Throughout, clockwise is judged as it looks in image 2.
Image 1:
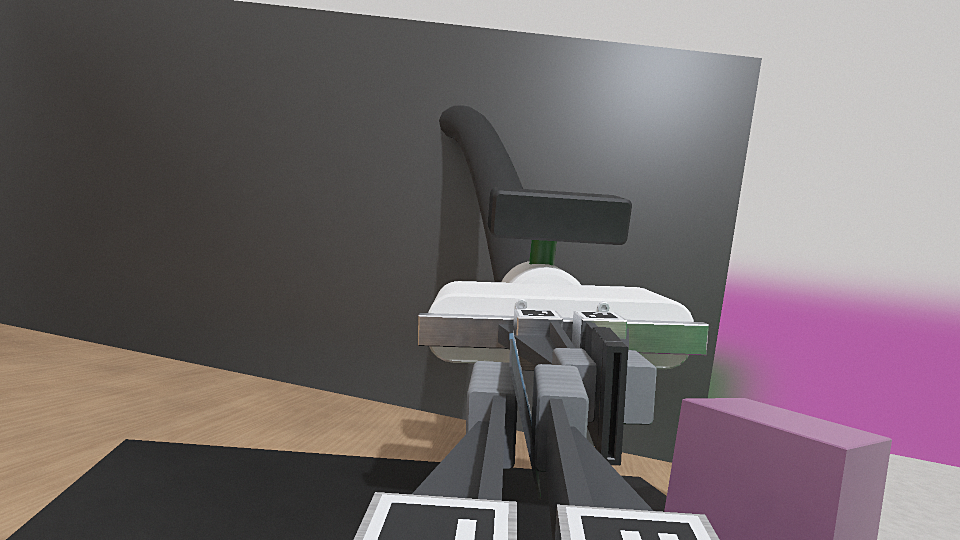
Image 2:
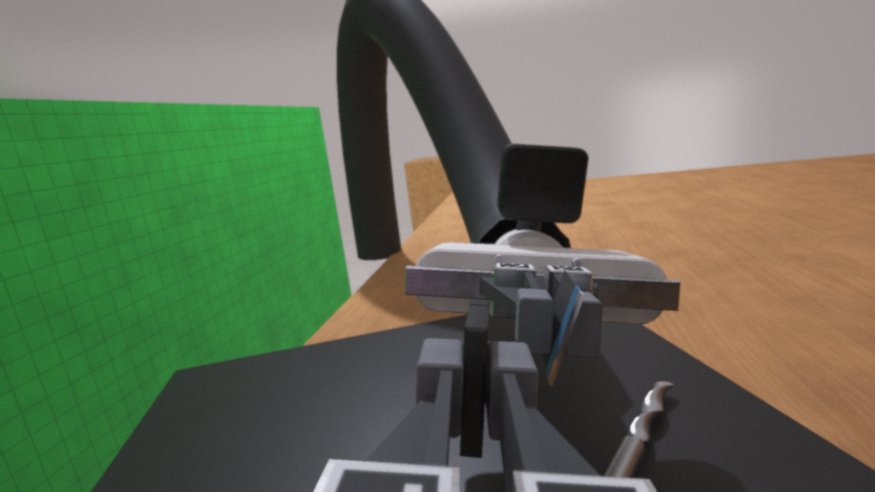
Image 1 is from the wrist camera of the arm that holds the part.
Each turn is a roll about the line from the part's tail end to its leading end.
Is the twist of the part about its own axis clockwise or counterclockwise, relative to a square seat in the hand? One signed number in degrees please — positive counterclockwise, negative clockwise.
-14.5

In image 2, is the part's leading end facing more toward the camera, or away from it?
toward
